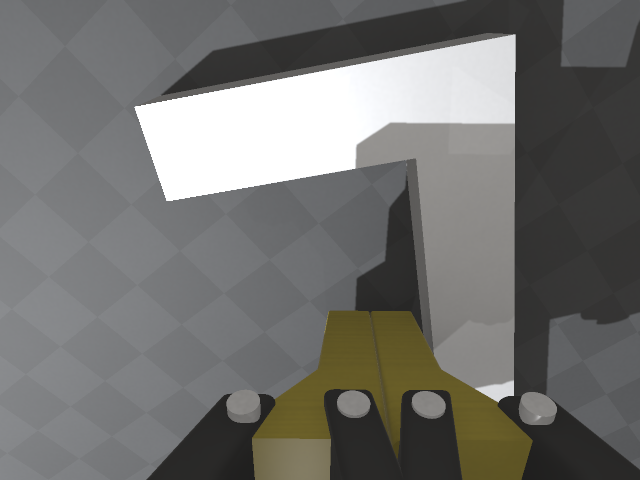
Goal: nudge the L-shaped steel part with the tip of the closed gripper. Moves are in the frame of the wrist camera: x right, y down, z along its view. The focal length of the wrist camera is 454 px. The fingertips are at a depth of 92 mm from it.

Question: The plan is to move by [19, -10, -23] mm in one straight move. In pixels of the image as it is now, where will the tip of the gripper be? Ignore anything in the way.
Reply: [508, 324]

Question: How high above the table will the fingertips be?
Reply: 23 mm

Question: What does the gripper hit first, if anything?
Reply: The L-shaped steel part

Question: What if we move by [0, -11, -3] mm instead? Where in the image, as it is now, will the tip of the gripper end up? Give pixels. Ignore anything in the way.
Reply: [369, 301]
